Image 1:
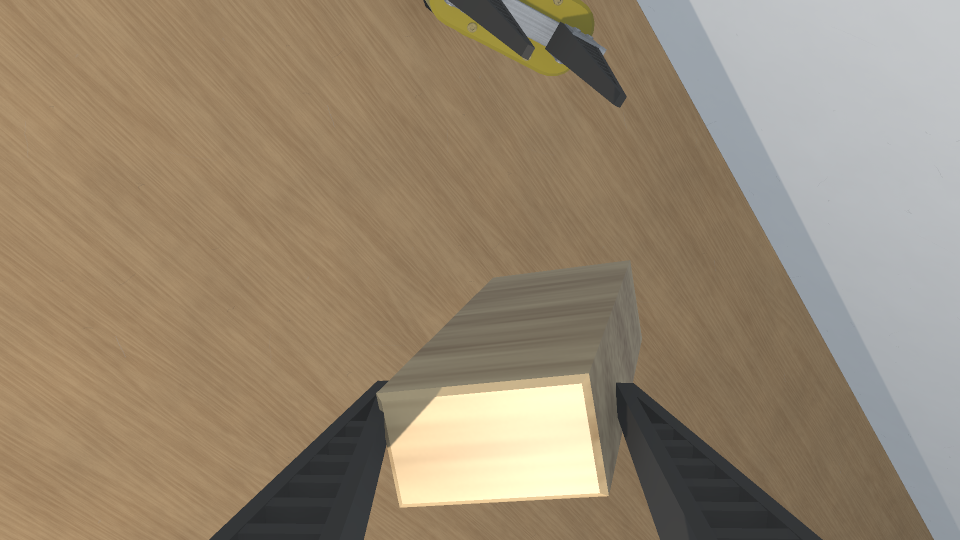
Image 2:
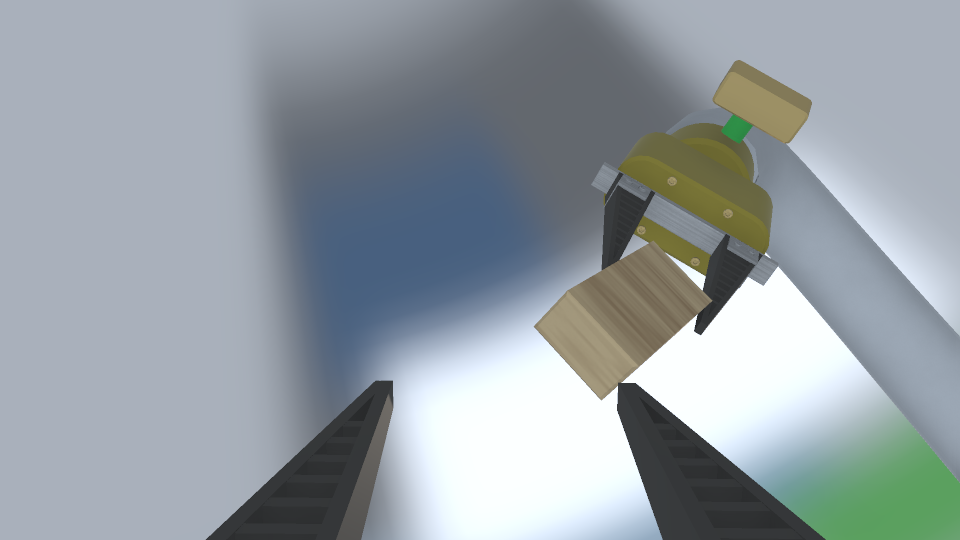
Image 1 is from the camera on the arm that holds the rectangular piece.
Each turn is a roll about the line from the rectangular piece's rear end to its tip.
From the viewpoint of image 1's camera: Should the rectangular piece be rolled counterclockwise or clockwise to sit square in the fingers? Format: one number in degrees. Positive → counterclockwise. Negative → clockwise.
-11
